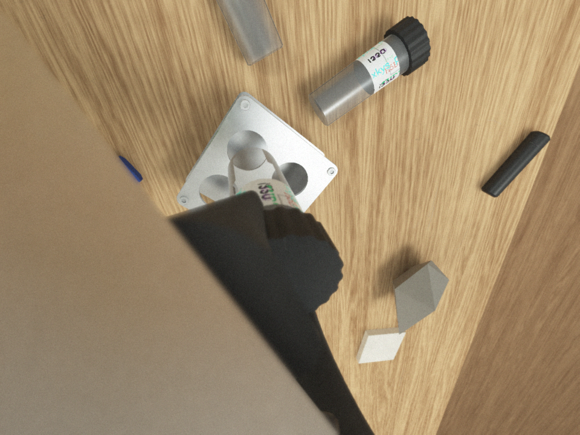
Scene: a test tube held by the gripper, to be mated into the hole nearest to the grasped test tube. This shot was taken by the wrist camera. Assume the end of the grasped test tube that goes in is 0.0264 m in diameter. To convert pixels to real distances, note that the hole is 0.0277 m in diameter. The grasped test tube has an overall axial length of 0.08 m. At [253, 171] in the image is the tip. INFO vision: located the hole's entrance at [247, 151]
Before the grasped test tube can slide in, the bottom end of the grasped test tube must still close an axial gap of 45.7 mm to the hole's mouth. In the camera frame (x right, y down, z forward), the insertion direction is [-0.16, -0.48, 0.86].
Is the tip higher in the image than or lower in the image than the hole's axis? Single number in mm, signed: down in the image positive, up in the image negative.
-1.1

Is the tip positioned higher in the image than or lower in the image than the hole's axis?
Higher

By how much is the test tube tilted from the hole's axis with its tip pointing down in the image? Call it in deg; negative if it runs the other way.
-3.3
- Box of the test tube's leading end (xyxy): [230, 149, 275, 191]
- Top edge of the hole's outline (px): [246, 130]
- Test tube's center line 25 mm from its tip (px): [259, 192]
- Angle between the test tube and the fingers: 9.9°
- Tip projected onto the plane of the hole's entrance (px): [250, 149]
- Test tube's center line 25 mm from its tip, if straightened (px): [255, 190]
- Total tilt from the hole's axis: 5.1°
